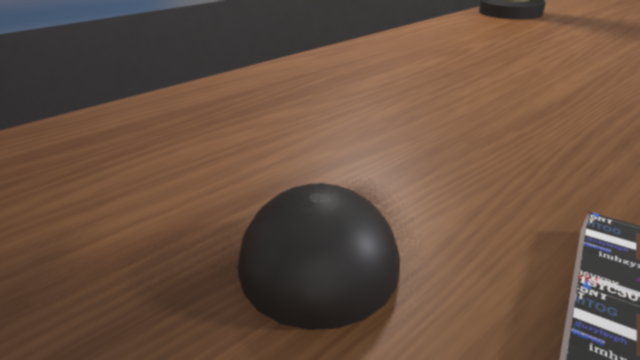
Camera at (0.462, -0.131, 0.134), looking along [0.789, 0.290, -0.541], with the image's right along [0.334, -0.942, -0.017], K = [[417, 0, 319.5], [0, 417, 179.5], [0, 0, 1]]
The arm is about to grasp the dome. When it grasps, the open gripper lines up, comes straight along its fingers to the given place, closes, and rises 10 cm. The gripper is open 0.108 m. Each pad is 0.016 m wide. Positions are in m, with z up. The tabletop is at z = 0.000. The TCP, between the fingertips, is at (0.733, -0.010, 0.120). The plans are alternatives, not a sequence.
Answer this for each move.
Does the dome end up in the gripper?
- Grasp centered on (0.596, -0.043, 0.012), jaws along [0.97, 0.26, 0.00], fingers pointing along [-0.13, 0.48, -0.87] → No.
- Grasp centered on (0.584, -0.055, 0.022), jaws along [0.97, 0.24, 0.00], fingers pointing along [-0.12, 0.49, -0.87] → No.
